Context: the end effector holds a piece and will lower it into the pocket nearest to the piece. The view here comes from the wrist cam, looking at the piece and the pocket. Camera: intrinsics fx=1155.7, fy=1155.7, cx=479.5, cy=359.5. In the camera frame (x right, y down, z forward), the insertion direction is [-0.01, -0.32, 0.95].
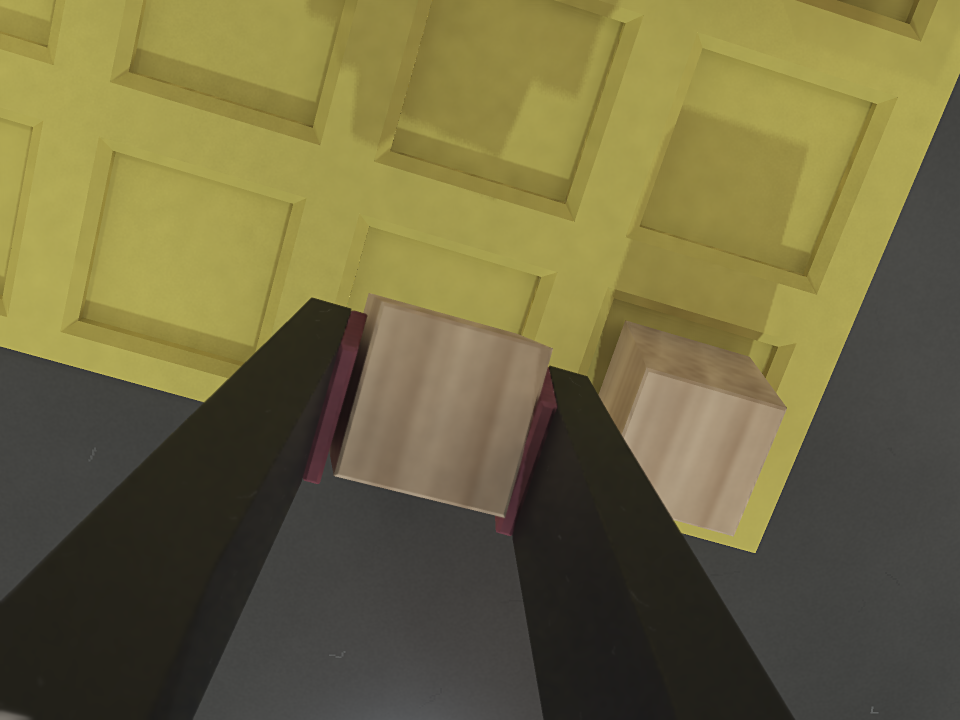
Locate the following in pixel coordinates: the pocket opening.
(430, 337)
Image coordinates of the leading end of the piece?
(422, 387)
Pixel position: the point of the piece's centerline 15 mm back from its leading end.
(434, 401)
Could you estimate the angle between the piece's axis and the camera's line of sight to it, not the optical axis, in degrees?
10
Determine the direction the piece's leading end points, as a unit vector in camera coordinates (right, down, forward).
[-0.16, -0.10, 0.98]
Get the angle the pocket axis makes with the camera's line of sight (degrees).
18
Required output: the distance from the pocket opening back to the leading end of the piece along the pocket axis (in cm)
2.4
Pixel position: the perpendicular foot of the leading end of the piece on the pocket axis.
(425, 386)
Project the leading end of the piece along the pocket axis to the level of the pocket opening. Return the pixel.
(427, 338)
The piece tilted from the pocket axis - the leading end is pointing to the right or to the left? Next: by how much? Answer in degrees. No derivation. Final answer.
7° left
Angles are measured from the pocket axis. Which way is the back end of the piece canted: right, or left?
It's canted right.
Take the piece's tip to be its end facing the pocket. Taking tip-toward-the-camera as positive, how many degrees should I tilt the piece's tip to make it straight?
14 degrees
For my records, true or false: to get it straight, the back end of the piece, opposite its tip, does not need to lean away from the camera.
False
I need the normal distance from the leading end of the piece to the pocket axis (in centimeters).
0.1
